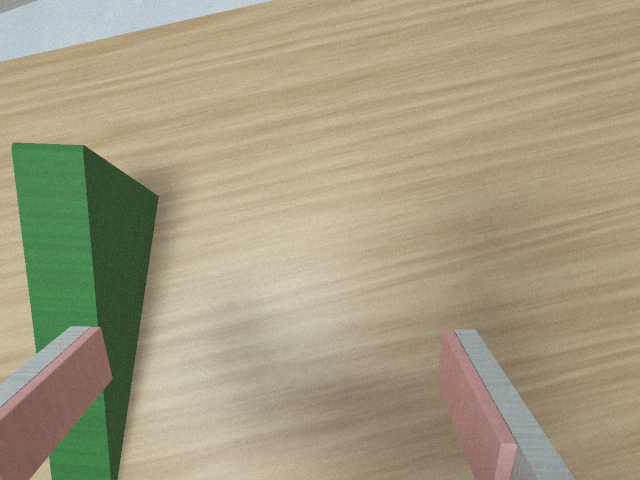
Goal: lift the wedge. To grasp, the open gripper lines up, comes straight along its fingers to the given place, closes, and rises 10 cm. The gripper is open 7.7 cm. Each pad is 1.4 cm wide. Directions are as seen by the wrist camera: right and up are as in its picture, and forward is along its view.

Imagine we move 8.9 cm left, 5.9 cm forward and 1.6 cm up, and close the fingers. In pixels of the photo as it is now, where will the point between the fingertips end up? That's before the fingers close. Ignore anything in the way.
[63, 267]

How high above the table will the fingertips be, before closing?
0.9 cm

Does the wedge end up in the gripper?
Yes.
